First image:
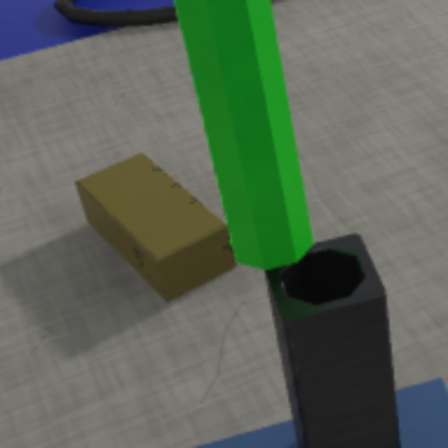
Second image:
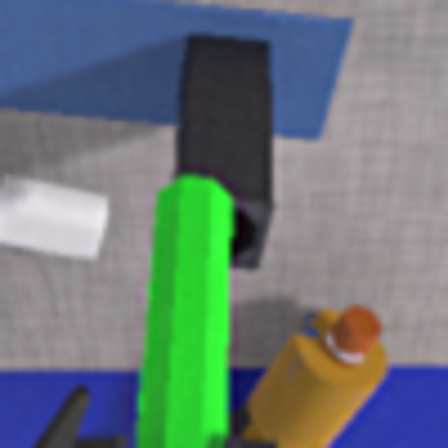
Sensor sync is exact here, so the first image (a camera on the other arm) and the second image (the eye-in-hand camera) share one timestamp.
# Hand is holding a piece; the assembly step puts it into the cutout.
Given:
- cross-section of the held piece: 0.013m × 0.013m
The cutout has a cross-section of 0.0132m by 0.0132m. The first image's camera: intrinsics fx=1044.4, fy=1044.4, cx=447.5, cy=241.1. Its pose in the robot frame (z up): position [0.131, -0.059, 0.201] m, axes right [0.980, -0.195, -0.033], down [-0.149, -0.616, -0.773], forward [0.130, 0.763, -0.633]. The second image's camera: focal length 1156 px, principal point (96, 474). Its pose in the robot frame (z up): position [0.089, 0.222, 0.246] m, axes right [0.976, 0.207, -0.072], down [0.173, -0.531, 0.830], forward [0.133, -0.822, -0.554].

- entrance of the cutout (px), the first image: (322, 274)
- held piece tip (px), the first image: (272, 244)
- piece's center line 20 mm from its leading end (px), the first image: (251, 142)
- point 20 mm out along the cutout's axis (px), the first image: (308, 176)
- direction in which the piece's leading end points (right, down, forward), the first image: [0.07, 0.80, 0.59]
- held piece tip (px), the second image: (191, 206)
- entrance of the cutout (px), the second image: (220, 234)
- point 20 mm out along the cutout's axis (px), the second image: (219, 314)
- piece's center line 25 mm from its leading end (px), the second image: (186, 305)
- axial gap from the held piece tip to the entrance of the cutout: 2.3 mm
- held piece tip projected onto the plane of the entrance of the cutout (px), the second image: (192, 198)
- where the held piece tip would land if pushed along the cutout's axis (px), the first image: (274, 254)
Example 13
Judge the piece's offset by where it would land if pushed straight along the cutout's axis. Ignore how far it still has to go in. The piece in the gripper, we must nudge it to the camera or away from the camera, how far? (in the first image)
To the camera, 7.3 mm.
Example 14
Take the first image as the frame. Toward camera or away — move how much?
7.3 mm toward the camera.
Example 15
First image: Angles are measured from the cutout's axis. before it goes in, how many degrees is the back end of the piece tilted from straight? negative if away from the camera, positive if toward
-3.1°
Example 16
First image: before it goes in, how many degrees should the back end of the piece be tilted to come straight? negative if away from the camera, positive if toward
+3.1°
